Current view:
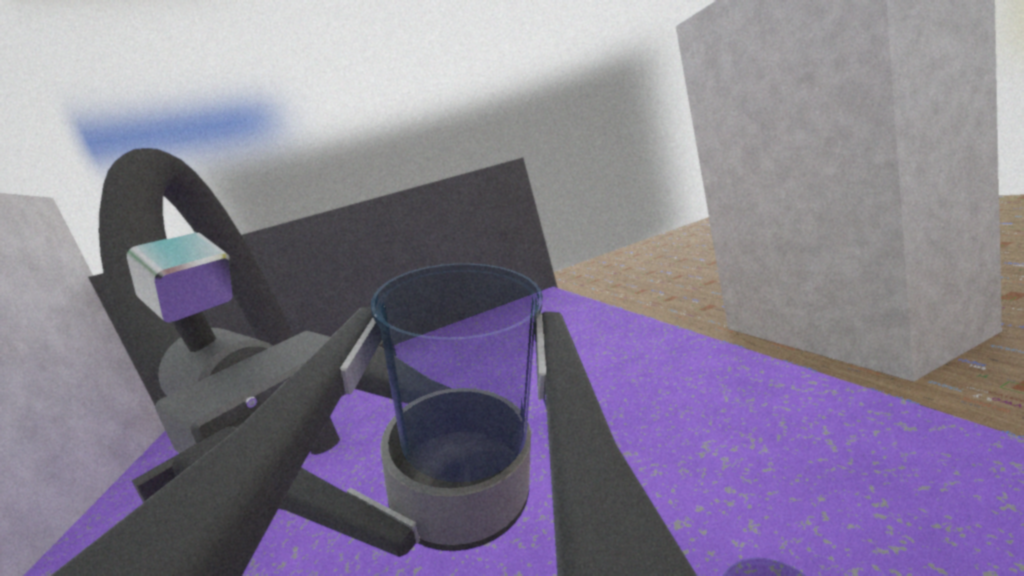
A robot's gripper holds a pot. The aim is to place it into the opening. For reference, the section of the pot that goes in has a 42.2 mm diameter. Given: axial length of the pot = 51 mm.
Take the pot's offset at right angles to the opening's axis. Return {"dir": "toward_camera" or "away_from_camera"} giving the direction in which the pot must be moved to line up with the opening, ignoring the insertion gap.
{"dir": "away_from_camera"}

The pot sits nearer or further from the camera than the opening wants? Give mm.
Nearer, 3 mm.

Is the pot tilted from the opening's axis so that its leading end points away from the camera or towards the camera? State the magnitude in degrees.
Away, 1°
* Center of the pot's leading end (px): (464, 430)
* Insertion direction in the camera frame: [-0.01, 0.91, 0.41]
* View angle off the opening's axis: 48°
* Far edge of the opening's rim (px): (455, 391)
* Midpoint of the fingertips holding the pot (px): (461, 318)
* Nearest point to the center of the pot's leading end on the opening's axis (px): (456, 425)
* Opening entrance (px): (457, 433)
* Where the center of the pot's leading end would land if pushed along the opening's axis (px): (464, 437)
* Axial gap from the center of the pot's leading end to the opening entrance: 3 mm
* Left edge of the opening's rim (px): (388, 439)
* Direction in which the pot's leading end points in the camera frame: [-0.01, 0.91, 0.42]
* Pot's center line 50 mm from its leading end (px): (458, 298)

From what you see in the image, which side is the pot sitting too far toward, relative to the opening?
The right

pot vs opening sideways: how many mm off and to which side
2 mm, right
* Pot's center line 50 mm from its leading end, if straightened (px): (458, 296)
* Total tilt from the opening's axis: 1°
